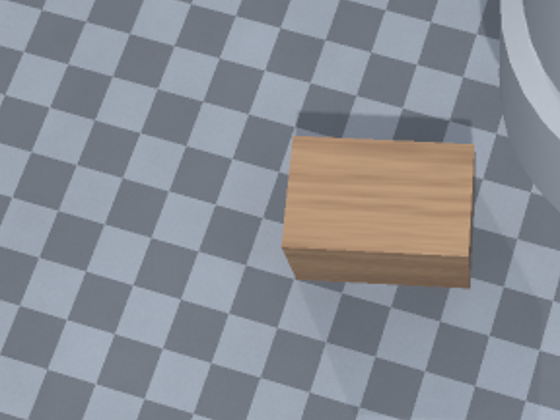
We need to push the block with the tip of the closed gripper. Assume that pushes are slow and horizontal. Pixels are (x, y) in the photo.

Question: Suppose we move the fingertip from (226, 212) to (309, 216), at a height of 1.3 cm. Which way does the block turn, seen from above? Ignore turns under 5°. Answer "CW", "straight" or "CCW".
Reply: straight
